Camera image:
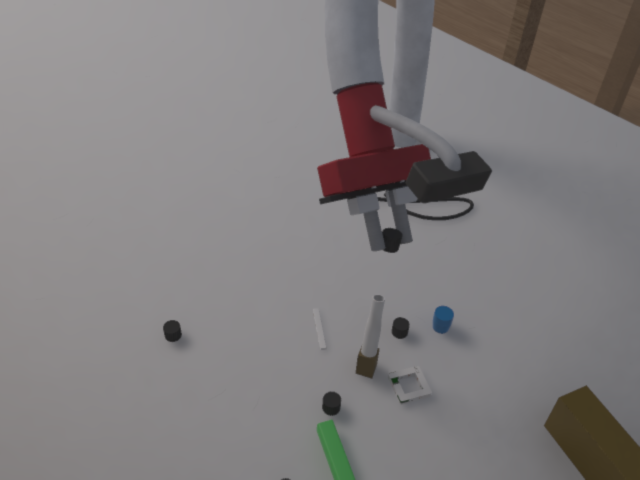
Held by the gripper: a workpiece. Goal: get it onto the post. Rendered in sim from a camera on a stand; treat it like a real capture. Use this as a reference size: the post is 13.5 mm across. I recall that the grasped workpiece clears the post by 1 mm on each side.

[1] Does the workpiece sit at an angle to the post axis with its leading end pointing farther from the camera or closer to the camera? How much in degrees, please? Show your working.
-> If it were straight, the workpiece would be seen about 56° from end-on
It's seen about 59° from end-on
Its rear end leans 59 - 56 = 3° farther from the camera, so its leading end points closer to the camera
So: closer, 3°

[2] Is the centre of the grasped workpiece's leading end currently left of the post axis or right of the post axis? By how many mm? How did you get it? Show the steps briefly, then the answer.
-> Leading end at [388, 247], post at [378, 298]
Gap along the axis ≈ 66.8 mm
Pushed straight on, it lands at [379, 298]
Its miss has a component of 0.5 px right
Scale that way ≈ 0.95 px/mm
Offset = 0.5 / 0.95 = 0.5 mm
So: right, 0.5 mm

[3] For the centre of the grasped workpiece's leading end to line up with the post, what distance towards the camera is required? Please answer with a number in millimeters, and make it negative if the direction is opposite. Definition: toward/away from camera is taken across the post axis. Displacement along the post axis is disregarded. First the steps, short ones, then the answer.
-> Leading end at [388, 247], post at [378, 298]
Gap along the axis ≈ 66.8 mm
Pushed straight on, it lands at [379, 298]
Its miss has a component of 0.3 px closer to the camera
Scale that way ≈ 0.59 px/mm
Offset = 0.3 / 0.59 = 0.5 mm
So: -0.5

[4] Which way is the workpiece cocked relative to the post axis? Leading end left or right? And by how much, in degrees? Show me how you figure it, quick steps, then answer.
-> Leading end at [388, 247]
10 mm back along its center line: [391, 239]
If it were straight, that would be at [390, 239]
The difference has a component of 0.6 px right
At about 1.01 px/mm, that's 0.6 / 1.01 = 0.6 mm
Its rear end leans asin(0.6 / 10) = 3° that way, so its leading end points left
So: left, 3°

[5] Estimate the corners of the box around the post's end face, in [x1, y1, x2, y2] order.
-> [372, 294, 385, 302]

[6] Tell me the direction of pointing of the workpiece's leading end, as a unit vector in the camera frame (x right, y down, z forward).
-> [-0.16, 0.84, 0.53]

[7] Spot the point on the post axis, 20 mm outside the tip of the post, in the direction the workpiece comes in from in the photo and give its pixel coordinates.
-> [381, 283]

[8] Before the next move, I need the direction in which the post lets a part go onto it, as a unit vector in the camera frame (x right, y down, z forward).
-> [-0.09, 0.82, 0.56]

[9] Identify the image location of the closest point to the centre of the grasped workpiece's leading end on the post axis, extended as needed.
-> [388, 246]
